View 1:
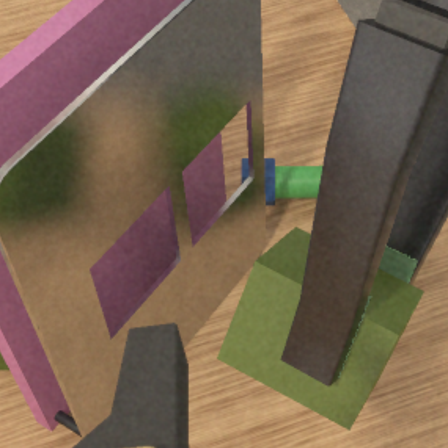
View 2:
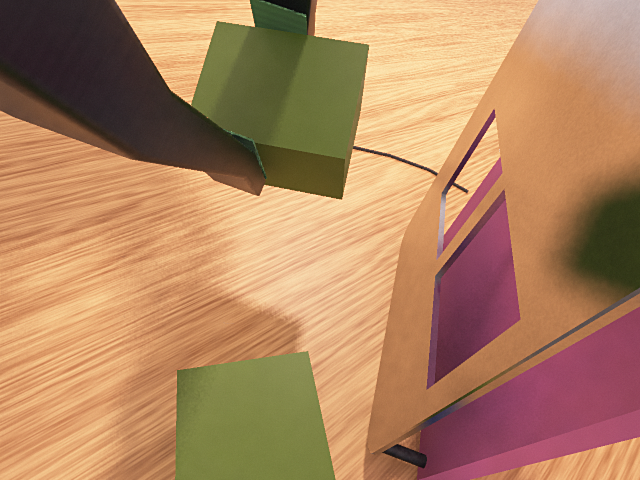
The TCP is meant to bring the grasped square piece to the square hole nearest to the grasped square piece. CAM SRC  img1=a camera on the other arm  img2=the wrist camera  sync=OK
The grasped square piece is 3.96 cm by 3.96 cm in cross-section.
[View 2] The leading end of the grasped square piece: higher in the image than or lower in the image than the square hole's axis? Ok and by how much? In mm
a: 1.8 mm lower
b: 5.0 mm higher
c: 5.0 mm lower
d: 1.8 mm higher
b

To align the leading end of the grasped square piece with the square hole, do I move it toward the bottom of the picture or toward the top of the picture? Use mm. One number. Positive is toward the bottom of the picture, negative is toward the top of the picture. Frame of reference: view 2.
5.0

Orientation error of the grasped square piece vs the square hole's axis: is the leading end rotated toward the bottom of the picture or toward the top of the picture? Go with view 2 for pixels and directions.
up

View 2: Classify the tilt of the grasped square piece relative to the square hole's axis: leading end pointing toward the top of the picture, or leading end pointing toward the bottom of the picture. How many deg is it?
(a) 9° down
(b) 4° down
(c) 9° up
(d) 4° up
c

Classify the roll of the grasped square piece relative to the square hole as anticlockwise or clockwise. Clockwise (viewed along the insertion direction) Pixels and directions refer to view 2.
clockwise

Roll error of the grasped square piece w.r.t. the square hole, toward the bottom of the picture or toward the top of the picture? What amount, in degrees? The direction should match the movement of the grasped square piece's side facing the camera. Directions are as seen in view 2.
32° down

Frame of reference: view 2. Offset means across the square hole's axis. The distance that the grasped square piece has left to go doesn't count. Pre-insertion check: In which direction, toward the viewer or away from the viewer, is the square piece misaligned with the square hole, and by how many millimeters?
Toward the viewer, 11.9 mm
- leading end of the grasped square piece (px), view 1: [257, 291]
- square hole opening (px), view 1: [139, 264]
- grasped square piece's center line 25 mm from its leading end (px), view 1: [320, 324]
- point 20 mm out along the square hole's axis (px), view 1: [182, 288]
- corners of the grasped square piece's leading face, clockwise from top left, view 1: [255, 261], [295, 226], [258, 316], [216, 358]
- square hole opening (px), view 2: [465, 185]
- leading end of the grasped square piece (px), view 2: [354, 131]
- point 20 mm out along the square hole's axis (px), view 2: [416, 168]
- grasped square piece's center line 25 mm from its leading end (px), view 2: [287, 120]
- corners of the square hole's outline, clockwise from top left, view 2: [494, 107], [502, 172], [436, 260], [441, 192]
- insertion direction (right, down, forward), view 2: [0.94, 0.34, -0.04]
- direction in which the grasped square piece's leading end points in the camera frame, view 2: [0.98, 0.20, -0.08]
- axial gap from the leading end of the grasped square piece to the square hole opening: 47.7 mm
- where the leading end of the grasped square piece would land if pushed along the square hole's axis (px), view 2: [479, 175]
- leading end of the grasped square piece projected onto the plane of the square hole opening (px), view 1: [148, 233]

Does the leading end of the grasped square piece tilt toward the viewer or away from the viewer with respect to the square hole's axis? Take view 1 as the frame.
toward

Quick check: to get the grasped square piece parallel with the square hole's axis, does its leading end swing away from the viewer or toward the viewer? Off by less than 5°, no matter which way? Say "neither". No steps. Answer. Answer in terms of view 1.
away
